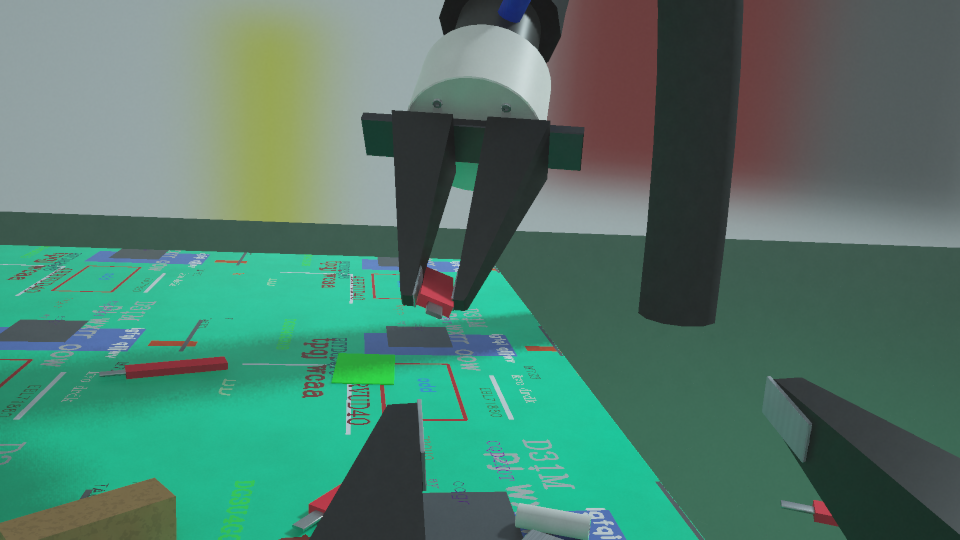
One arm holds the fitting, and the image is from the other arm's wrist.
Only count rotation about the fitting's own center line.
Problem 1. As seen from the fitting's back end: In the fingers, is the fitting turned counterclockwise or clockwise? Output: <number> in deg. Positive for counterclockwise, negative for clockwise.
19
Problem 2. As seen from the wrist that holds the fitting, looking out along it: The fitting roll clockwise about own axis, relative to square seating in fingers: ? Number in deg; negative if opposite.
-19
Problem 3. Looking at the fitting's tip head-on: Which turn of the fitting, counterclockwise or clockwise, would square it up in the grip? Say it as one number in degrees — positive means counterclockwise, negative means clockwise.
19
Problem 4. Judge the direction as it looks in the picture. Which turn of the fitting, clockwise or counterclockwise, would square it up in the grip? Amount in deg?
counterclockwise, 19 deg
